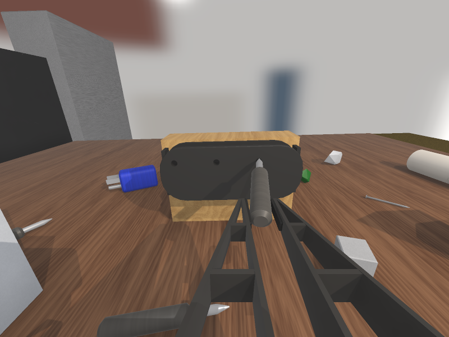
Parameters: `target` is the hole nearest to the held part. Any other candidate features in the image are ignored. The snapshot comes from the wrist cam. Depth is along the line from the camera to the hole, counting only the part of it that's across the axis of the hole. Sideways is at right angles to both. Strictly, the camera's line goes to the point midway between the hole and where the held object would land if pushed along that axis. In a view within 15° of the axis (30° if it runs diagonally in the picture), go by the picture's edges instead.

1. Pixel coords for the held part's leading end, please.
[259, 158]
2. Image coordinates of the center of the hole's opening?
[258, 161]
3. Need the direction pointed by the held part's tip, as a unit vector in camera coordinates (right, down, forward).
[0.15, -0.46, 0.87]
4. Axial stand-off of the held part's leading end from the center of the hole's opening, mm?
1.1 mm
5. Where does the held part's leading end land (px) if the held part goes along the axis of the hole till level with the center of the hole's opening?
[259, 158]
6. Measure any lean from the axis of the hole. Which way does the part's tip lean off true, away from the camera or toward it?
Toward
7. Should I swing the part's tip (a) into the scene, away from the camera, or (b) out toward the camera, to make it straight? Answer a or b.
a
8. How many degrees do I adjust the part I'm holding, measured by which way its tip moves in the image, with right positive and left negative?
-11°
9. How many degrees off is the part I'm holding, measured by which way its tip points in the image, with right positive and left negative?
11°
